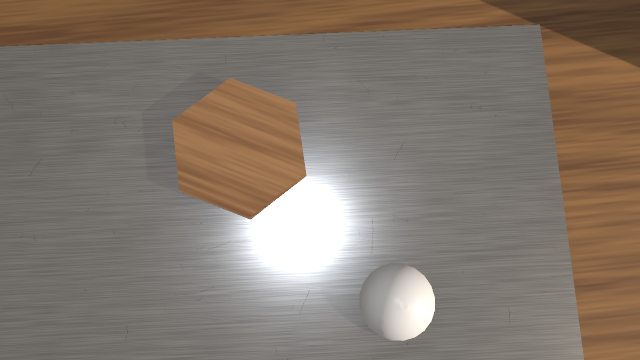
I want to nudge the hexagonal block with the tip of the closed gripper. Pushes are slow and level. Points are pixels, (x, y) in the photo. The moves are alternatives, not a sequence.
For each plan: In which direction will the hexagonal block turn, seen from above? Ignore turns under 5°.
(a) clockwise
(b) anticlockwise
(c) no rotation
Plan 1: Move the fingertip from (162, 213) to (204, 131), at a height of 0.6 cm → a
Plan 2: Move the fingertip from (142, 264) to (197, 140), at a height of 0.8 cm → a
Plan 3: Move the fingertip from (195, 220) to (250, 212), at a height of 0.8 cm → b
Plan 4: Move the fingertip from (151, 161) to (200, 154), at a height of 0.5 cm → c
